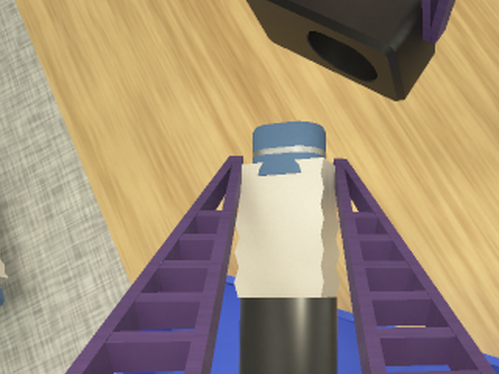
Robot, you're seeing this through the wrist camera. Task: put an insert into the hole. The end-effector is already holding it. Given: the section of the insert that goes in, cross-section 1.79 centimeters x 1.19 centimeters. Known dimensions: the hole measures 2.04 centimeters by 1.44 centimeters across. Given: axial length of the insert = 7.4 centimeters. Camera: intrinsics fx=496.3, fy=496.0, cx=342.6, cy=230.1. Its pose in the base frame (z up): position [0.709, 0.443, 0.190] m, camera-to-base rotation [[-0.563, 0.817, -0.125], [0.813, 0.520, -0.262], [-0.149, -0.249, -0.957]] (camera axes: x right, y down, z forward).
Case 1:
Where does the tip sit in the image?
x=289, y=130
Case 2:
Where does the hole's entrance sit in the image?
x=341, y=57
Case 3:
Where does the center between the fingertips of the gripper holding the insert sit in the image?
x=288, y=165
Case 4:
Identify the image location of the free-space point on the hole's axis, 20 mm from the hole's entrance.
x=297, y=124
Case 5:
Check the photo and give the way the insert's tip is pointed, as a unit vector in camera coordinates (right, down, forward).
[-0.01, -0.99, 0.12]
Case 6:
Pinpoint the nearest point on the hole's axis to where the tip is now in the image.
x=291, y=132
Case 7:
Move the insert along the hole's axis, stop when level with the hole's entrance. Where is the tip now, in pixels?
x=339, y=54
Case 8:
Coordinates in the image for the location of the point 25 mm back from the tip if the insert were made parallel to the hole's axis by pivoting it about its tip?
x=231, y=217
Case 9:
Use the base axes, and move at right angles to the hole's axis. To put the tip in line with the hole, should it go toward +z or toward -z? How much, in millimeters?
1 mm -z
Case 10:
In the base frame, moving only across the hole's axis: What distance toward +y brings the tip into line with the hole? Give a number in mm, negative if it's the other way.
0
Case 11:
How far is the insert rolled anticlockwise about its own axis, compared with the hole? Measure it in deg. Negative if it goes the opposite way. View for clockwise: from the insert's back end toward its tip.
2.5
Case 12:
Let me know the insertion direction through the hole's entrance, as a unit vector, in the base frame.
[-1.00, -0.02, 0.04]
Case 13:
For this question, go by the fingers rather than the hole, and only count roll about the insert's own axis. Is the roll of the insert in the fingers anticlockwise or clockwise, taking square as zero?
anticlockwise
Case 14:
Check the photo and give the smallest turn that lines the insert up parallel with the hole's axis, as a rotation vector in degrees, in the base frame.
[-1, -6, -32]
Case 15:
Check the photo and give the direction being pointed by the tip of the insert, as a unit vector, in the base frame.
[-0.82, -0.55, 0.13]
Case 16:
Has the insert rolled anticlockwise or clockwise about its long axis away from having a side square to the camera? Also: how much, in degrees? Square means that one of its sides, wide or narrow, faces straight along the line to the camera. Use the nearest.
23.4° anticlockwise
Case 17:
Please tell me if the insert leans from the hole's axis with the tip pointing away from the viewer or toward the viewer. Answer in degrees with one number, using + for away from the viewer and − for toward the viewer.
10.2
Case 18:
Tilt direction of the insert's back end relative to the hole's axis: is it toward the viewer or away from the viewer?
toward
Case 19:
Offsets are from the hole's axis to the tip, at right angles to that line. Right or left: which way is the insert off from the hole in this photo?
It's off to the left.
